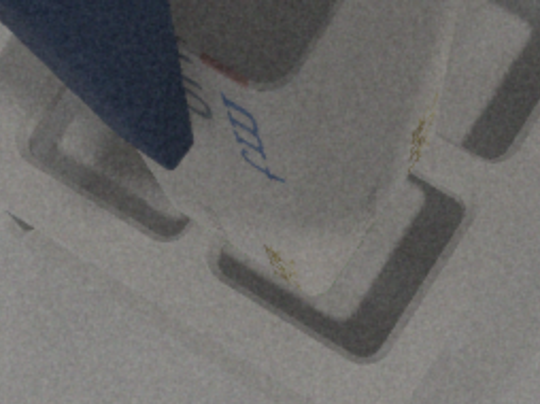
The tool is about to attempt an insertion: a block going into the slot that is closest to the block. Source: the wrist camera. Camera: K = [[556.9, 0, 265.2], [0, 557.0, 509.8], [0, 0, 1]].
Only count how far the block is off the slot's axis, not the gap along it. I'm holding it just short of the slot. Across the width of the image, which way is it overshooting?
To the left.
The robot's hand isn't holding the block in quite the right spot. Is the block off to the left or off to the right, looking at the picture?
It's off to the left.
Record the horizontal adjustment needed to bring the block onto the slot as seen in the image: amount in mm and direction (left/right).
9.5 mm right
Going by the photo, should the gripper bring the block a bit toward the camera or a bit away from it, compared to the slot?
A bit toward the camera, 6.7 mm.
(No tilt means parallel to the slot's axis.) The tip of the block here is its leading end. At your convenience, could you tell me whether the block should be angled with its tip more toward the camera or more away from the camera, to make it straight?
Toward
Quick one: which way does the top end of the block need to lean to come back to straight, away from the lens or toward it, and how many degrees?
Away from the lens, 2.1°
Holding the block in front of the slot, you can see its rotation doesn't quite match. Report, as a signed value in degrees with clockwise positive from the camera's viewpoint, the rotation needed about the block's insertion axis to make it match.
-3.1 degrees
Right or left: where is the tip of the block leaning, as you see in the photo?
right
